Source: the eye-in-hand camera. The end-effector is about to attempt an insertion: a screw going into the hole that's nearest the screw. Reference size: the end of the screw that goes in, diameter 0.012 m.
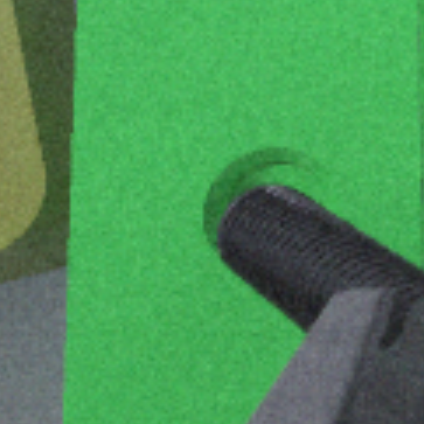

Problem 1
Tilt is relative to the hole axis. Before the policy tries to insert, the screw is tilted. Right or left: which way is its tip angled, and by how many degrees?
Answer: Left, 28 degrees

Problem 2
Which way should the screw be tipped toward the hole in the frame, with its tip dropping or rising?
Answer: dropping

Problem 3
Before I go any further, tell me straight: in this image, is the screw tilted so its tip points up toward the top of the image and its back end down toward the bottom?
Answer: Yes

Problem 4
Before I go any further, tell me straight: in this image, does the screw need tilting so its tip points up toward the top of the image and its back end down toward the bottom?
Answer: No

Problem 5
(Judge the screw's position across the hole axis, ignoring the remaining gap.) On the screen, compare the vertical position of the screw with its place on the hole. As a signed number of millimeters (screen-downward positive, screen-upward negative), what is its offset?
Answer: +2.5 mm

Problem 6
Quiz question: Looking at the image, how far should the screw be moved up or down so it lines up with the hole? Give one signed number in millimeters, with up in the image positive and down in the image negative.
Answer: +2.5 mm
